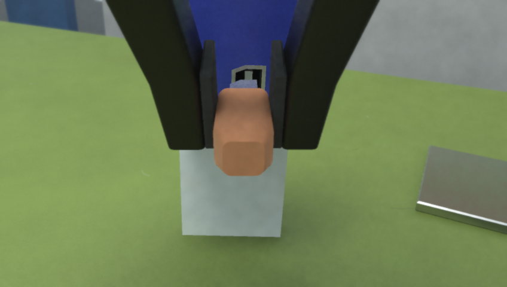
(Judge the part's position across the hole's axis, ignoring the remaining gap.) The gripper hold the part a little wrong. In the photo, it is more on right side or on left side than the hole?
Left side
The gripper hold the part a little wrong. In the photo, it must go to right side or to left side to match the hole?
Right side
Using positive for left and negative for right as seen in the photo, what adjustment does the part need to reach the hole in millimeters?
-1 mm
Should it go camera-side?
Yes.
